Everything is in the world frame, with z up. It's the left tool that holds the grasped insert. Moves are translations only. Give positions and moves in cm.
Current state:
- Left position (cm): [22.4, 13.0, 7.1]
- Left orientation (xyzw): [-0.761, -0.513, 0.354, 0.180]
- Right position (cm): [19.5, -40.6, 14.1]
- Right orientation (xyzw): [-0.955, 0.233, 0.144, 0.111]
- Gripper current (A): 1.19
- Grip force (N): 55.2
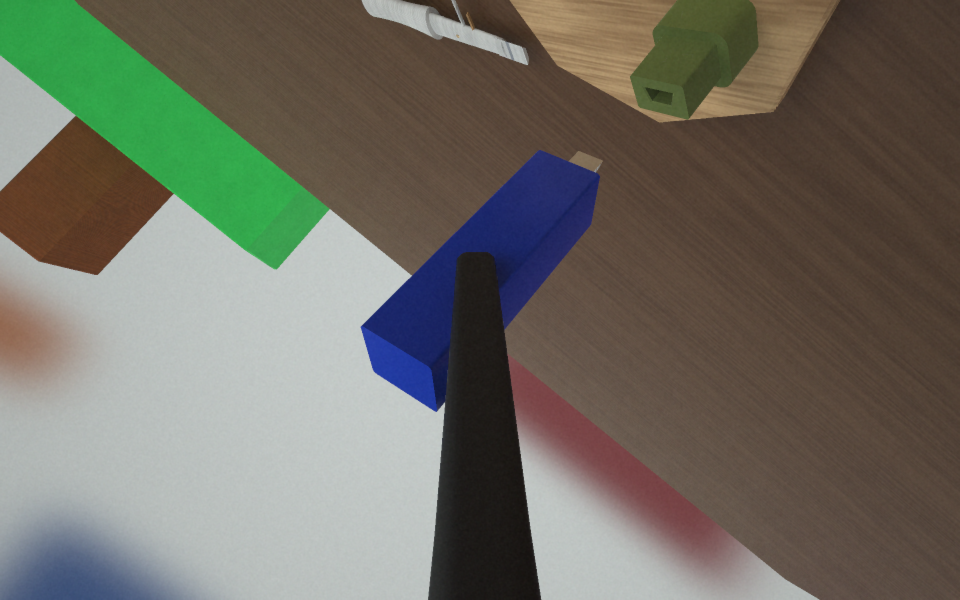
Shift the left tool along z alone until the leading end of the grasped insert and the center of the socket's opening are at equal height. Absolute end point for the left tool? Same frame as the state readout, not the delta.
[22.4, 13.0, 5.6]
